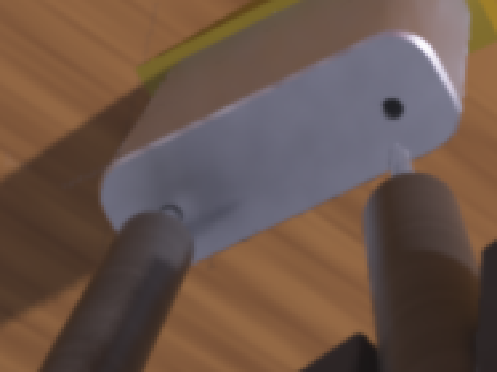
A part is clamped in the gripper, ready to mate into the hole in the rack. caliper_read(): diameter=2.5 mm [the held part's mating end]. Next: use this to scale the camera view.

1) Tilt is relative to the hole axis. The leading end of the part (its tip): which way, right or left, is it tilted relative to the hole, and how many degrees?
Left, 7°

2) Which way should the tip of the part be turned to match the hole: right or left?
Right

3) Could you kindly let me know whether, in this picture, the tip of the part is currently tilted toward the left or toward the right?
The tip is tilted toward the left.

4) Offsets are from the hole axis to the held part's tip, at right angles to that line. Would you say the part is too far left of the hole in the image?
No

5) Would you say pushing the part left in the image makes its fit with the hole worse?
No

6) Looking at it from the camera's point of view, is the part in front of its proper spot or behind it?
front

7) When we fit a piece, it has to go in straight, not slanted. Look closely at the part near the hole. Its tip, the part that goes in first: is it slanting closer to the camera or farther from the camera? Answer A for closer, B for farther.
B

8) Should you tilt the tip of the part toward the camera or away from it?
toward
